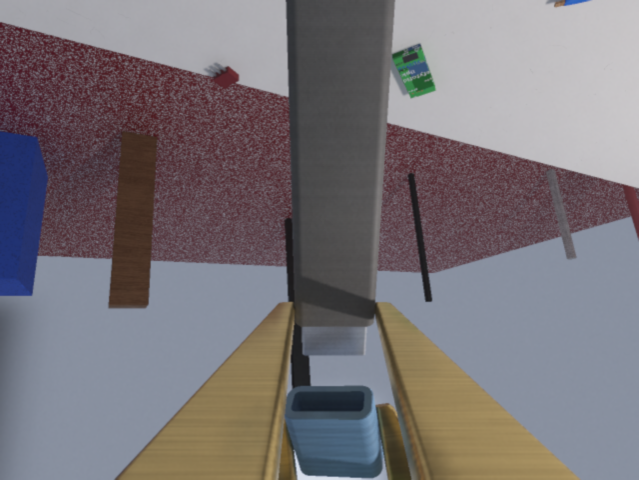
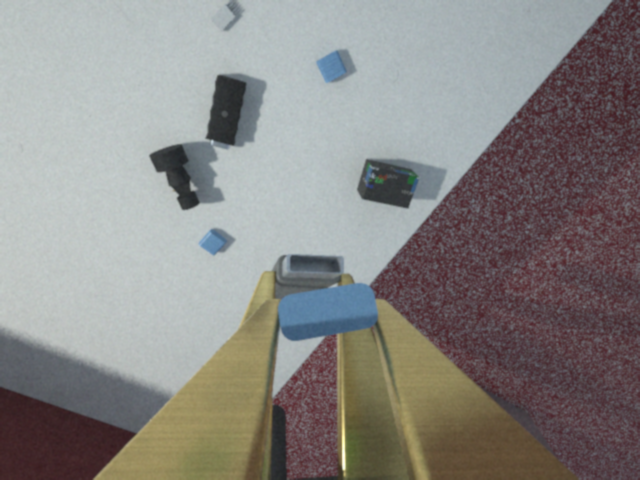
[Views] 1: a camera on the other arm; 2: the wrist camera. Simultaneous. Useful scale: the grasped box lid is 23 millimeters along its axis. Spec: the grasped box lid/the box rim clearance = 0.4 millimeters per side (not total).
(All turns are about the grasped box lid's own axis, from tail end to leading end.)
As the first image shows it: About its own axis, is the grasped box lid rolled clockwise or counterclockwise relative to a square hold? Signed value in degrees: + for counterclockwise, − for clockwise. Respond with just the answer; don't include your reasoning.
-10
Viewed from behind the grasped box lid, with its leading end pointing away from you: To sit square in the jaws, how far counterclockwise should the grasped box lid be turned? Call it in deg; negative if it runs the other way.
-10
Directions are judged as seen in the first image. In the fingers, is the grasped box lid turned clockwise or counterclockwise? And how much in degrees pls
Clockwise, 10 deg
